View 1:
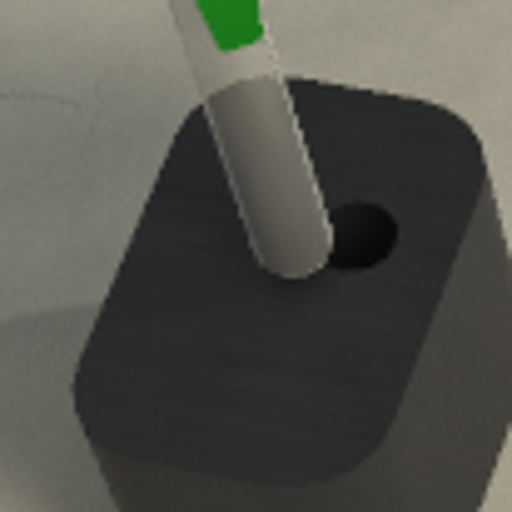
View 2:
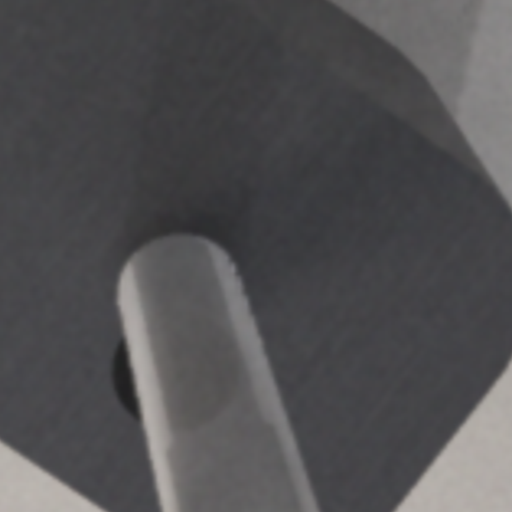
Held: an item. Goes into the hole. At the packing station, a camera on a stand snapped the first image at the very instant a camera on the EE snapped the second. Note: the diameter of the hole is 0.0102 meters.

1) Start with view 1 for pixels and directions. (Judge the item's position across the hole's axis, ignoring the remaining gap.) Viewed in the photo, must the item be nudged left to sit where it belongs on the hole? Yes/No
No

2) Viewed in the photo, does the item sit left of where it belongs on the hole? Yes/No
Yes

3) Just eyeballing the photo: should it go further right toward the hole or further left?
It should go further right.
